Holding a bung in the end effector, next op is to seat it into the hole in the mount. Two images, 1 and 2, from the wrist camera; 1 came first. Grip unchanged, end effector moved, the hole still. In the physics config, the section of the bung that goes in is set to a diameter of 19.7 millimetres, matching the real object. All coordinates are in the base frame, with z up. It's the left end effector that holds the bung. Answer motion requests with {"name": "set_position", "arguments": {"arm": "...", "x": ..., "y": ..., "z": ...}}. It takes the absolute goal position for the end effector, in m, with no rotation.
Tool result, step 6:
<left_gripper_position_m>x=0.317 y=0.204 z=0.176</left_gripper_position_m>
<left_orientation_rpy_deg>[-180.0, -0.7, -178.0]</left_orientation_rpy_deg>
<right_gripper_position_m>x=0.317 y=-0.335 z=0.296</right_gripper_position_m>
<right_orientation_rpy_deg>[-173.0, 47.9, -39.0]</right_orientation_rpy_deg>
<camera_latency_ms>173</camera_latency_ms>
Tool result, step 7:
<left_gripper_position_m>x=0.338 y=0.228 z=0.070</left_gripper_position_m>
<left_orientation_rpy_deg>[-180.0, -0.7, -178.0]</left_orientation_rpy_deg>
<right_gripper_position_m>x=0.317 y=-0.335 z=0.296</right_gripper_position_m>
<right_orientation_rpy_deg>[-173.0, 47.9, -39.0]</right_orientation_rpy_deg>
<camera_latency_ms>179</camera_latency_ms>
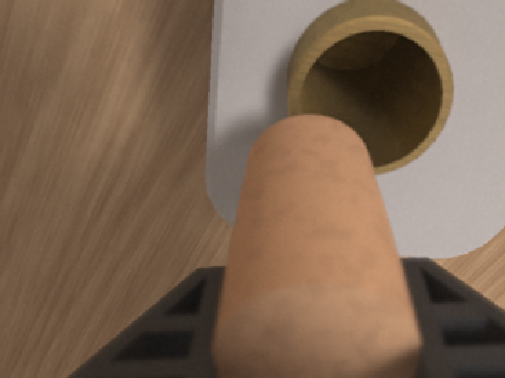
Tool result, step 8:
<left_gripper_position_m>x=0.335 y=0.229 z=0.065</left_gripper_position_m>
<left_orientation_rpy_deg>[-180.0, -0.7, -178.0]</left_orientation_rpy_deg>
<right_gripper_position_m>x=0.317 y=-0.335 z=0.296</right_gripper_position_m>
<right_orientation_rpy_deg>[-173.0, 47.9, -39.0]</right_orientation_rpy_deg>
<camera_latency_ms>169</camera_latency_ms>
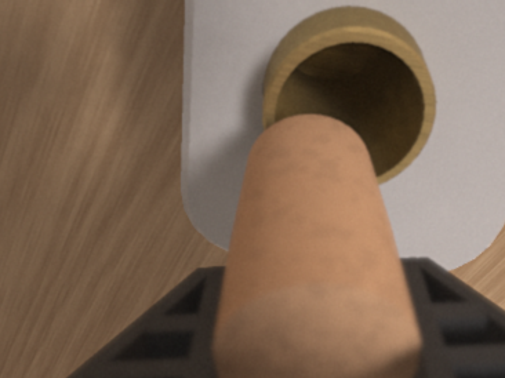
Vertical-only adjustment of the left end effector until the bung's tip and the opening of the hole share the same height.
{"name": "set_position", "arguments": {"arm": "left", "x": 0.335, "y": 0.229, "z": 0.064}}

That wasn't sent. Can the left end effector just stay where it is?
{"name": "set_position", "arguments": {"arm": "left", "x": 0.335, "y": 0.229, "z": 0.065}}
